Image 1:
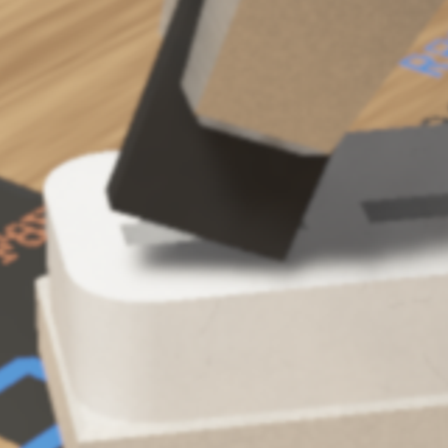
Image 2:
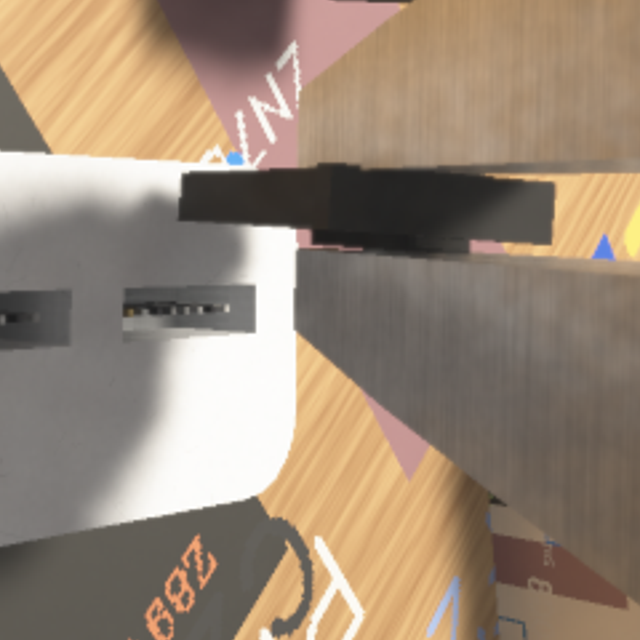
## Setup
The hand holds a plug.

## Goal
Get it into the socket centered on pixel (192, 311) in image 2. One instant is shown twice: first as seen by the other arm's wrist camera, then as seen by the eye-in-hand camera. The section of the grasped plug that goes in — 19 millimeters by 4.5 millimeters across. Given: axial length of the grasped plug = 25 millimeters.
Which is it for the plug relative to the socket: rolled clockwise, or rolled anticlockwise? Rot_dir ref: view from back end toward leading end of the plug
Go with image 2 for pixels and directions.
clockwise
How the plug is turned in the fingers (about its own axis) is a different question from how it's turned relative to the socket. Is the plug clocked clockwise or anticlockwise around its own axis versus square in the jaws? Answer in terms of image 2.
clockwise
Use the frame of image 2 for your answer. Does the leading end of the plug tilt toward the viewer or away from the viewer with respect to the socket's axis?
away
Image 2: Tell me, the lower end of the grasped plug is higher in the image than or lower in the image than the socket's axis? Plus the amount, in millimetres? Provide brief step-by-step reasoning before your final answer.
Leading end at [268, 203], socket at [192, 311]
Gap along the axis ≈ 5.6 mm
Pushed straight in, it lands at [220, 203]
Its miss has a component of 108.8 px toward the top of the picture
Scale that way ≈ 10.41 px/mm
Offset = 108.8 / 10.41 = 10.5 mm
So: higher, 10.5 mm
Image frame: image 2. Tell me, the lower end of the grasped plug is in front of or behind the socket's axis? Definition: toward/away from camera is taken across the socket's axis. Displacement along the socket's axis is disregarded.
behind
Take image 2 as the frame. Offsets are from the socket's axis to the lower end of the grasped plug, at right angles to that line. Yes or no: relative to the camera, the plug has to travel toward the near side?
Yes
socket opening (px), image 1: [213, 226]
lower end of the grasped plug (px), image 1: [193, 228]
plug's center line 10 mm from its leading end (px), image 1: [230, 138]
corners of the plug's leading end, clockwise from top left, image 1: [102, 192], [276, 244], [283, 264], [107, 212]
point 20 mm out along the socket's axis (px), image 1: [214, 46]
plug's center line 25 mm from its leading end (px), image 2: [443, 205]
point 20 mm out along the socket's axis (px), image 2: [379, 324]
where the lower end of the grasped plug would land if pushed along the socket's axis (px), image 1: [193, 278]
